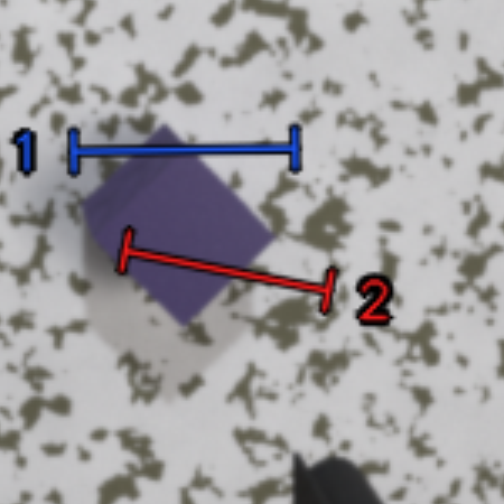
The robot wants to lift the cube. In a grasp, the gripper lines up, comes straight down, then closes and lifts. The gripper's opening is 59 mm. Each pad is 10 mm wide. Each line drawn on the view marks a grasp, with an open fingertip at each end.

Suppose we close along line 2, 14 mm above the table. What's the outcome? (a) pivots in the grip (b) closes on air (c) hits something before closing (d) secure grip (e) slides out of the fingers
c
